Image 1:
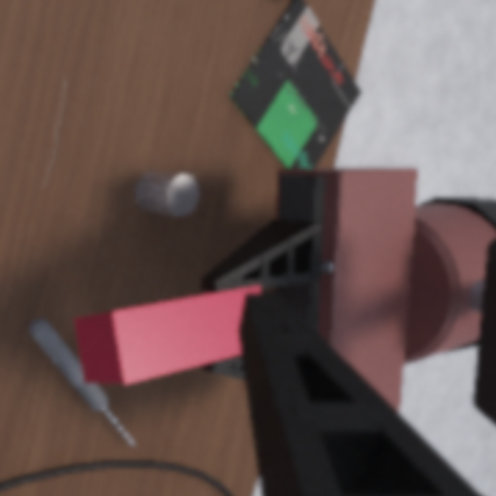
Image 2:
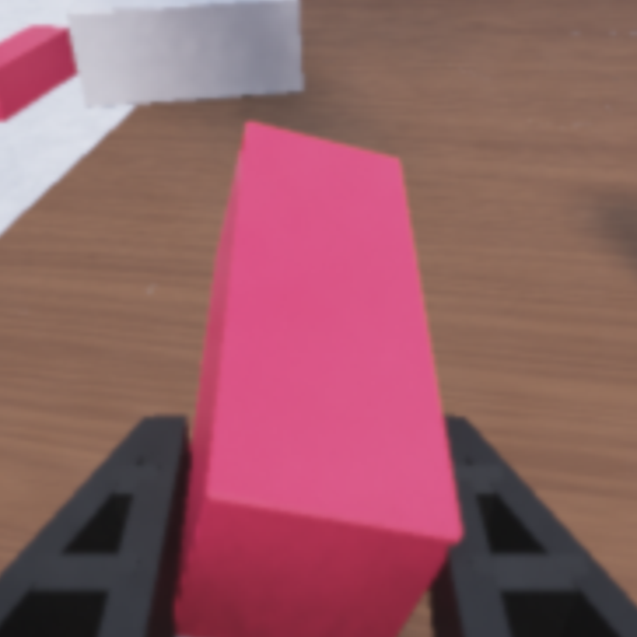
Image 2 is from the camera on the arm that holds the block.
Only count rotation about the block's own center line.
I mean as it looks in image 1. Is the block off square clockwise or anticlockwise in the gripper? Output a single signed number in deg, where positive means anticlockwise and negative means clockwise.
15
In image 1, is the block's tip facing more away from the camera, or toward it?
toward
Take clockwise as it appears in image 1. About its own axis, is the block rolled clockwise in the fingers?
no
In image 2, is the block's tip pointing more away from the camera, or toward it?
away
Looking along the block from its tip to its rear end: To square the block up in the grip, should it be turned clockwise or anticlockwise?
clockwise
